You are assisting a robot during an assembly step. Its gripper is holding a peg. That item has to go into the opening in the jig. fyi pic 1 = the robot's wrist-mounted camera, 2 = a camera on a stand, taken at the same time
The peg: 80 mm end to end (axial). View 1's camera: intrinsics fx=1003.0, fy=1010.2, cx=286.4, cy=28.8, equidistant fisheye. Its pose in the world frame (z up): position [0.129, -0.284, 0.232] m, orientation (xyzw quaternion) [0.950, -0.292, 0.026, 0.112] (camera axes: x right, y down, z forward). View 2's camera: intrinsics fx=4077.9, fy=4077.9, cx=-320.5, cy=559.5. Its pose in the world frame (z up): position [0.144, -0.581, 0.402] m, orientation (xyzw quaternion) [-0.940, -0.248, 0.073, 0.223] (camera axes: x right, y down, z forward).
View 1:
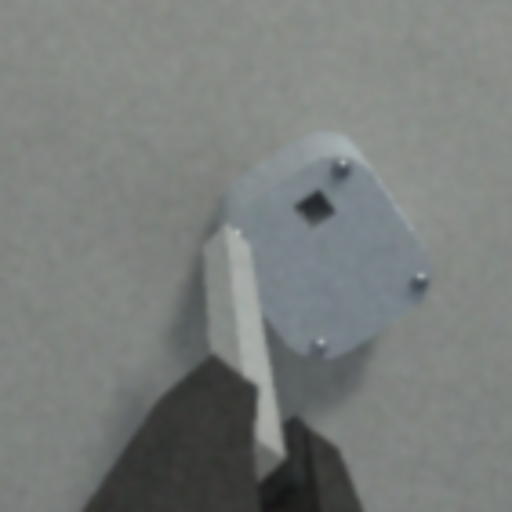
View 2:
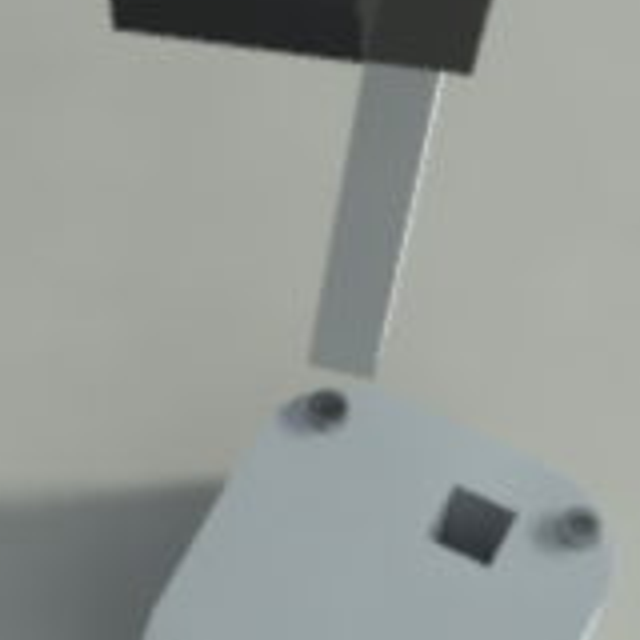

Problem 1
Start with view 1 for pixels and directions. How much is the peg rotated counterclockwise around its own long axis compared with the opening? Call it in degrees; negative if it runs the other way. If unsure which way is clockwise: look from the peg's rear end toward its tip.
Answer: 13
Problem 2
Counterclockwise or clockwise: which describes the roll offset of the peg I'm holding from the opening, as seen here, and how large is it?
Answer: Counterclockwise, 13°.
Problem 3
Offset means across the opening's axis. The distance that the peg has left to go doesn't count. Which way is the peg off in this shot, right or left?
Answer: It's off to the left.
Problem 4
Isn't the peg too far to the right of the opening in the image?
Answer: No
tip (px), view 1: (226, 244)
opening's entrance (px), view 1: (315, 209)
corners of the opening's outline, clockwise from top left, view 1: (292, 206), (319, 188), (337, 212), (310, 230)
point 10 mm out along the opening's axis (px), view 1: (321, 226)
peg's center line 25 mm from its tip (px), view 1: (232, 296)
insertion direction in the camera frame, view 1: [-0.11, -0.20, 0.97]
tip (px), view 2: (347, 344)
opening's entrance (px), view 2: (471, 525)
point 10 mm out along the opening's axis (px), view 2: (486, 480)
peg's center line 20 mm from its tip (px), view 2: (368, 244)
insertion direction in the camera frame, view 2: [0.03, 0.45, 0.89]
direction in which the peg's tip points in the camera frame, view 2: [0.04, 0.46, 0.89]
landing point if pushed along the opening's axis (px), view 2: (337, 386)
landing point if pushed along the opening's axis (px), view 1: (223, 228)
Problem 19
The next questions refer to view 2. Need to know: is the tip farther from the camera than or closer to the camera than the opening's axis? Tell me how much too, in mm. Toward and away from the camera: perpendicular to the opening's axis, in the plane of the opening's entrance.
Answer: 12 mm farther
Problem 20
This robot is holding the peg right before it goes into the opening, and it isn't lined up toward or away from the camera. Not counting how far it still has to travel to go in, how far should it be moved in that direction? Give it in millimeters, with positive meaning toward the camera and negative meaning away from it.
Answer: +12 mm
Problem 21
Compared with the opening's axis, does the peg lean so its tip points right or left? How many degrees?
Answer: 1° right
